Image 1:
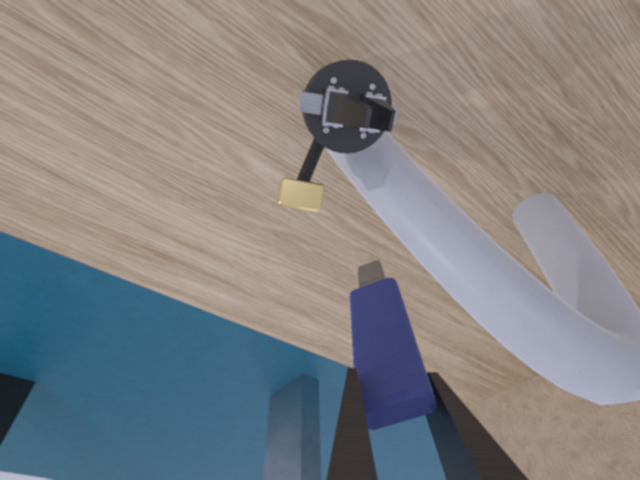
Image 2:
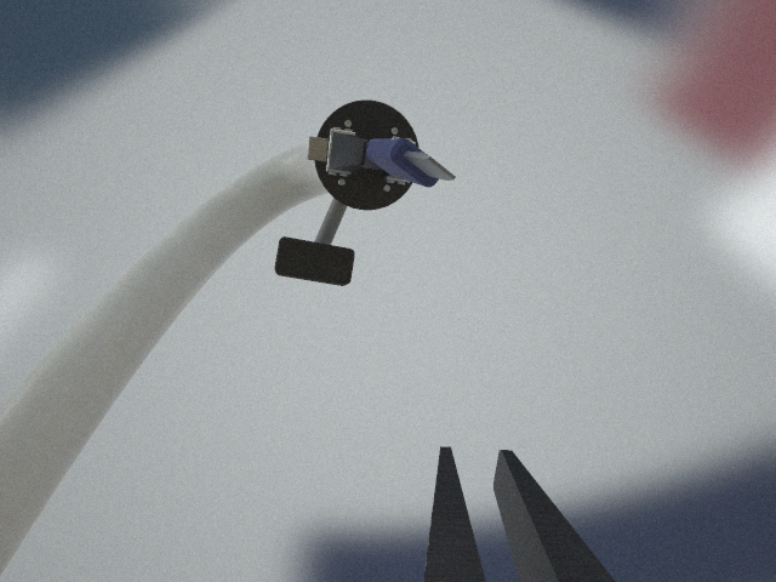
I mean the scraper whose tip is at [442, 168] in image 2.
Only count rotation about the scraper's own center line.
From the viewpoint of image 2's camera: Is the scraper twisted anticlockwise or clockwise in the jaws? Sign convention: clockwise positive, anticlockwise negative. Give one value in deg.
27.8

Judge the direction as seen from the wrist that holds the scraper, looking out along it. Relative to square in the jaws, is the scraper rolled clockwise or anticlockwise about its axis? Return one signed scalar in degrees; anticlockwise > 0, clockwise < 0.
27.8

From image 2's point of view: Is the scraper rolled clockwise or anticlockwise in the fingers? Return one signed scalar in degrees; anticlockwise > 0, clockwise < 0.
-27.8

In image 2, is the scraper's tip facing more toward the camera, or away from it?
Toward

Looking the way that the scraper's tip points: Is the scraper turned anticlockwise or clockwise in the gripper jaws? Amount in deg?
Anticlockwise, 27.8°
